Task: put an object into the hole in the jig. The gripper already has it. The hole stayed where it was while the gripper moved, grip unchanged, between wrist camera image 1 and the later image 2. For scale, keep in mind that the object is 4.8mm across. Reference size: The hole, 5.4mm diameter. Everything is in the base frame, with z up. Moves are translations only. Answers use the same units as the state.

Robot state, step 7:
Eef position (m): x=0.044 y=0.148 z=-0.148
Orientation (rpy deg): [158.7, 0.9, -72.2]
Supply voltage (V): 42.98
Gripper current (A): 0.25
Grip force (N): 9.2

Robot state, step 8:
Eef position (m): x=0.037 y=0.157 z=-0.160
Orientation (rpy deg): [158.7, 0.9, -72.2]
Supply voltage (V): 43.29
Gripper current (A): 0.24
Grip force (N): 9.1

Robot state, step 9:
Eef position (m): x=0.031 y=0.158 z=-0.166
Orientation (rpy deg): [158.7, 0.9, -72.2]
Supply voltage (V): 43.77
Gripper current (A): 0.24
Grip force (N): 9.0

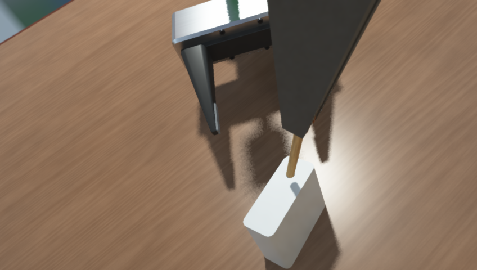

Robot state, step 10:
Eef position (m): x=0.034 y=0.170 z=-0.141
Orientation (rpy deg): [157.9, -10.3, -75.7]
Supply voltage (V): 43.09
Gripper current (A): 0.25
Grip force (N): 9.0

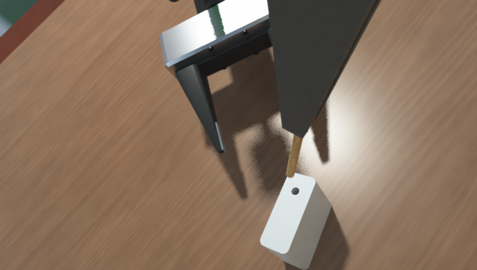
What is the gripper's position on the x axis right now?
0.034
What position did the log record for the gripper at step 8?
x=0.037 y=0.157 z=-0.160
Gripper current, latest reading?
0.25 A
